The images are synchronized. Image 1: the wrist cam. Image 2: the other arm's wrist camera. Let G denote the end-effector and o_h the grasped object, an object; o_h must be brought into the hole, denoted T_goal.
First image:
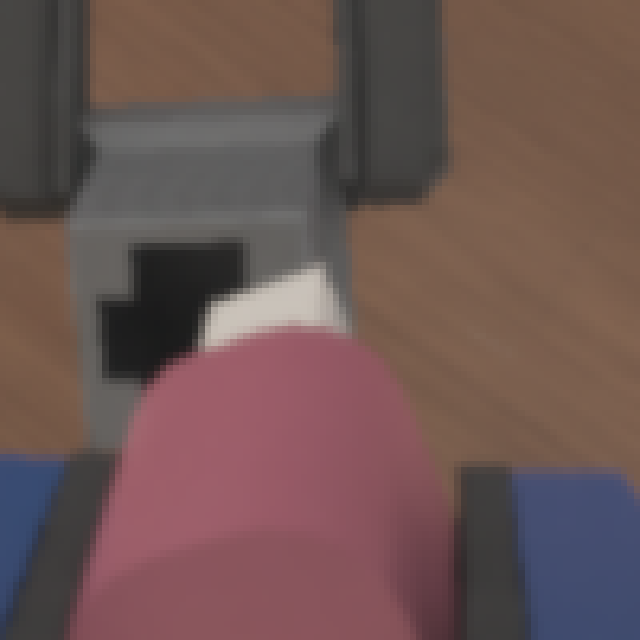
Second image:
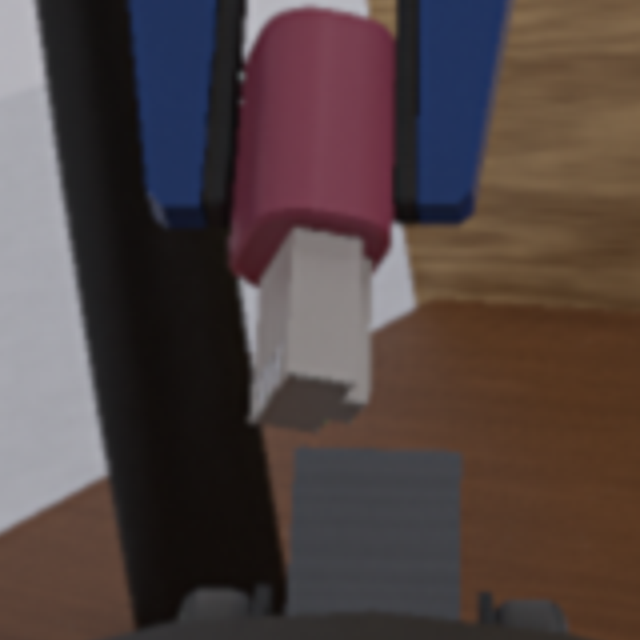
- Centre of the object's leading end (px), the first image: [305, 374]
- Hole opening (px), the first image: [194, 337]
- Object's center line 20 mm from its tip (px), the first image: [288, 526]
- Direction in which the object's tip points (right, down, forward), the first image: [0.02, -0.14, 0.99]
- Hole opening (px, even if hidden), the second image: [377, 481]
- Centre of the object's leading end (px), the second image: [302, 405]
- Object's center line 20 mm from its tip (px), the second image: [311, 213]
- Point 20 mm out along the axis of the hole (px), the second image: [382, 280]
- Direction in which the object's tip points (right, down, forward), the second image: [-0.03, 0.82, -0.58]
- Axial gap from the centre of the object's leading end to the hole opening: 7.0 mm
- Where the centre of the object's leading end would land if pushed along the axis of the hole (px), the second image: [299, 478]
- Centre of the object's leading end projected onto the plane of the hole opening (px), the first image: [310, 331]

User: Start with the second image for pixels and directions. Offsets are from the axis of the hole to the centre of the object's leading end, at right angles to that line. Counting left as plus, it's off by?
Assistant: 6.9 mm

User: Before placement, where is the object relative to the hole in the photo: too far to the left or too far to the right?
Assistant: It's too far to the left.

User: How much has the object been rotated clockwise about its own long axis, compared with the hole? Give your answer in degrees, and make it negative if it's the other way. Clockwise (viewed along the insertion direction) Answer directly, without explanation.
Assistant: -18.0

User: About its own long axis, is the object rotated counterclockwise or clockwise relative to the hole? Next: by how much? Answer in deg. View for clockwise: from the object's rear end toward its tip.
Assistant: 18.0 degrees counterclockwise

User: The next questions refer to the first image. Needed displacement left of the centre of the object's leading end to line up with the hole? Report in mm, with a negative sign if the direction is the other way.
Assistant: 6.7

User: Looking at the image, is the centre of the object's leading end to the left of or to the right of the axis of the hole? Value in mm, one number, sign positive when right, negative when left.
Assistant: 6.7
